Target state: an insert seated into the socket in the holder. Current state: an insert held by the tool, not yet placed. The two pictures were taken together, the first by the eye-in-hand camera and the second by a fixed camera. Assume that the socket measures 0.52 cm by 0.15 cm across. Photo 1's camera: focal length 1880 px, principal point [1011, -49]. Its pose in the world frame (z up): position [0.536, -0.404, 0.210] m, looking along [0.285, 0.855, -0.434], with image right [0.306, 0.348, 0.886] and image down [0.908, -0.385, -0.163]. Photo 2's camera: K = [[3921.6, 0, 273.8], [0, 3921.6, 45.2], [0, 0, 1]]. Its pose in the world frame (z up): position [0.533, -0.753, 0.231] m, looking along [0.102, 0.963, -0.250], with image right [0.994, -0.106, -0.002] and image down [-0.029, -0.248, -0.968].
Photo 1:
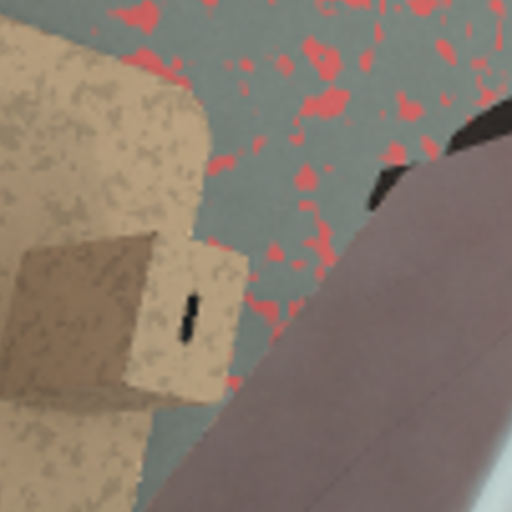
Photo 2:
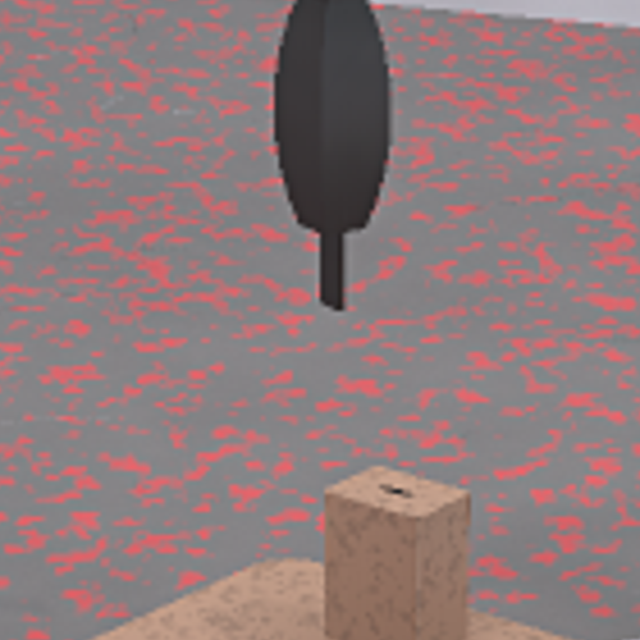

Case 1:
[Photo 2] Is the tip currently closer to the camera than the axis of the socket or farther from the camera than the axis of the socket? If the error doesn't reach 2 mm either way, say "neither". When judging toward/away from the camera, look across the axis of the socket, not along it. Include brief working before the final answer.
Photo 2: tip at [332, 306], socket at [397, 491]
Photo 1: tip at [378, 190], socket at [189, 318]
Let g be the gap along the axis, d the offset away from photo 2's camera, and s the offset to the right in photo 2
s ≈ -8.4 mm
In photo 2 it looks 23.5 mm out along the axis: 0.93 g + 0.36 d = 23.5
In photo 1 it looks 17.2 mm out along the axis: 0.64 g + 0.72 d + 0.27 s = 17.2
Solving: g = 22.6 mm, d = 7.0 mm
=> farther

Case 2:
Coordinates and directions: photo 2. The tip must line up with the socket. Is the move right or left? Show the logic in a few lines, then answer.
Tip at [332, 306], socket at [397, 491]
Gap along the axis ≈ 22.5 mm
Pushed straight in, it lands at [331, 471]
Its miss has a component of 65.2 px left
Scale that way ≈ 7.78 px/mm
Offset = 65.2 / 7.78 = 8.4 mm
=> right

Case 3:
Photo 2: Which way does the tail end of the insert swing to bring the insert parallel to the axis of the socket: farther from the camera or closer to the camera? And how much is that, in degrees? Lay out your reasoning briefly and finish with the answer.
If it were straight, the insert would be seen about 72° from end-on
It's seen about 72° from end-on
Its tail end leans 72 - 72 = 0°
=> 0°
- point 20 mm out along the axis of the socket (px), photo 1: [336, 302]
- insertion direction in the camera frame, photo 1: [-0.89, 0.16, 0.43]
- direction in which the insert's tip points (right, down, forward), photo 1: [-0.89, 0.16, 0.43]
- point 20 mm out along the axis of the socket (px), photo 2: [397, 342]
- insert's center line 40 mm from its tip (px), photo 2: [332, 3]
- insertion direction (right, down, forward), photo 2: [0.00, 0.97, 0.25]
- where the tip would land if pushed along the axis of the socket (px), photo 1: [214, 214]
